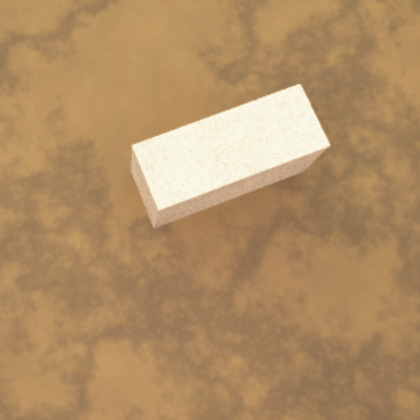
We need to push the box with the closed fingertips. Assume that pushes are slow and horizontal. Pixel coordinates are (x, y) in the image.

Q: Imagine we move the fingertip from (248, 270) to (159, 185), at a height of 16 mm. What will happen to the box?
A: It slides, and turns clockwise by about 35° (seen from above).
